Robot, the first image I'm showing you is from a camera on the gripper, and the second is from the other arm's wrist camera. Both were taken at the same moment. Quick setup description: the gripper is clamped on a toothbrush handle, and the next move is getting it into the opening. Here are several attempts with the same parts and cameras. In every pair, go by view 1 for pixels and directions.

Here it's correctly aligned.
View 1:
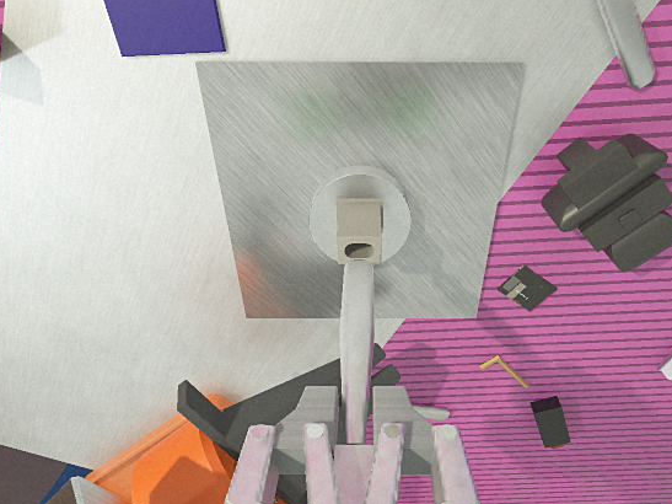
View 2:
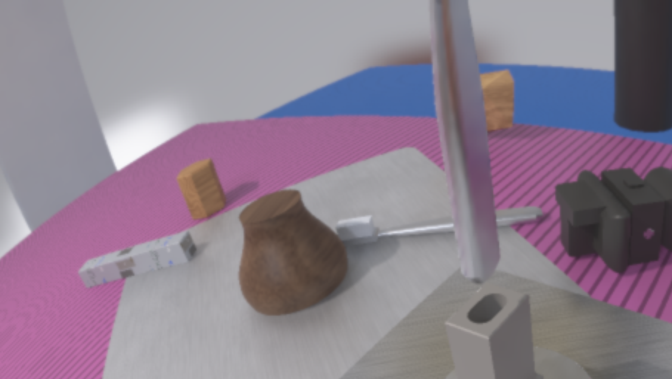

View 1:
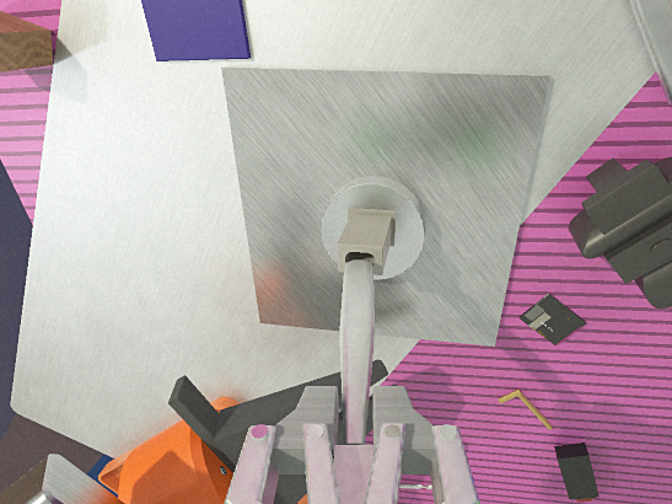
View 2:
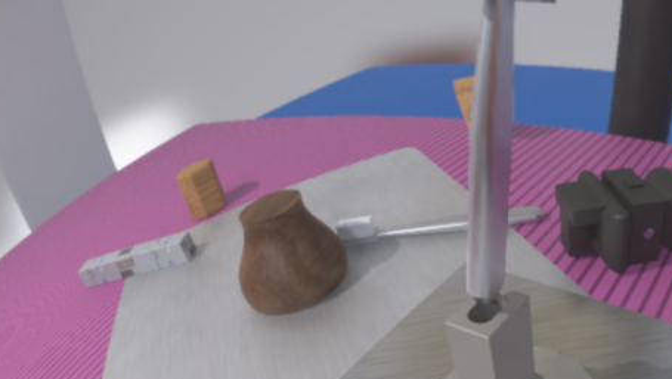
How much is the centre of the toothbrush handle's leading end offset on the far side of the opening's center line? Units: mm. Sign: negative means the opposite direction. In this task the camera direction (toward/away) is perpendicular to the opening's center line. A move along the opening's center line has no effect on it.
0
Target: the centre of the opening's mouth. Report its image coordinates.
(360, 260)
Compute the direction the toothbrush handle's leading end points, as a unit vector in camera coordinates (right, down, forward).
[0.00, -0.59, 0.81]
